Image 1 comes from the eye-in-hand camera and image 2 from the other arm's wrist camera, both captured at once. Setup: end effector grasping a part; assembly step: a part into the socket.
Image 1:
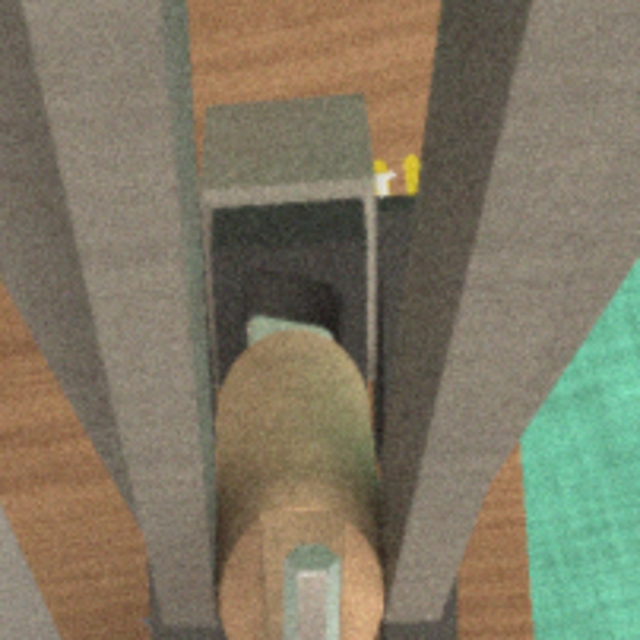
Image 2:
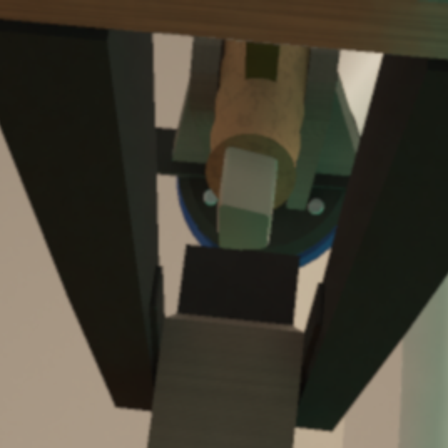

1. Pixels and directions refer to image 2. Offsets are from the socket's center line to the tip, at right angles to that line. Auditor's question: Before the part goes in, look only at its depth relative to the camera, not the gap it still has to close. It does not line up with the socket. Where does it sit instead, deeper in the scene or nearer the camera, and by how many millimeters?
Deeper in the scene, 2.6 mm

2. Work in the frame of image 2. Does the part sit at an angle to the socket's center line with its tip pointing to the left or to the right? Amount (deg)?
left, 1°

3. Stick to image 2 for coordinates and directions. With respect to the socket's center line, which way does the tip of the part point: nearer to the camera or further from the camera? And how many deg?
further, 1°

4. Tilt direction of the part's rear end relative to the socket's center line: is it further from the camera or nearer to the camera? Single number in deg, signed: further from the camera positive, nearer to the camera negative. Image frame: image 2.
-1
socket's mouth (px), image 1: (291, 340)
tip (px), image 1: (289, 374)
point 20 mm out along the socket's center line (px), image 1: (294, 433)
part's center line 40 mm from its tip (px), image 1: (301, 609)
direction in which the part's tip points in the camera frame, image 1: [0.06, -0.66, 0.75]
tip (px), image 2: (243, 230)
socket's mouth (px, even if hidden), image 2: (238, 287)
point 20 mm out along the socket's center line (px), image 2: (251, 180)
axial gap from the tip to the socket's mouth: 12.1 mm
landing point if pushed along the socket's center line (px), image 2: (236, 294)
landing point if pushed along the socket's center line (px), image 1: (288, 320)
